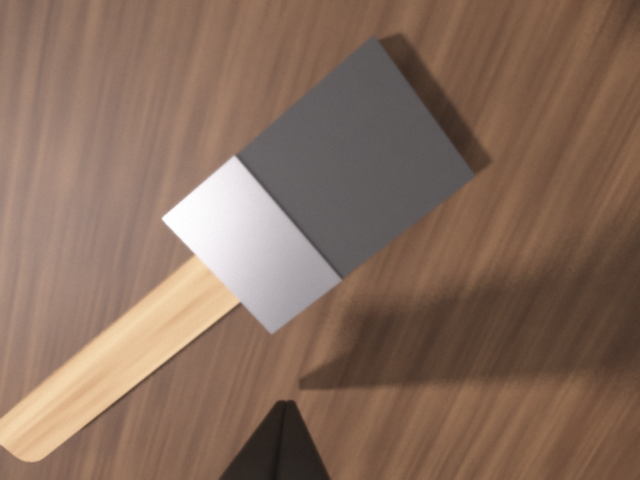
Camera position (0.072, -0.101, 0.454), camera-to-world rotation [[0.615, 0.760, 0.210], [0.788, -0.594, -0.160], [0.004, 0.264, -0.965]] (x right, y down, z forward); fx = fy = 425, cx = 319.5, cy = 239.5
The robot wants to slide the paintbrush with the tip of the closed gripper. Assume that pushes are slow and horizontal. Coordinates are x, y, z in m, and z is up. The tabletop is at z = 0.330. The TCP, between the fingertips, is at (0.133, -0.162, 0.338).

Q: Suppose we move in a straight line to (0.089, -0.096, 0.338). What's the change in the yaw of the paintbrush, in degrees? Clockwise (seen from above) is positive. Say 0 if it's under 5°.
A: -13
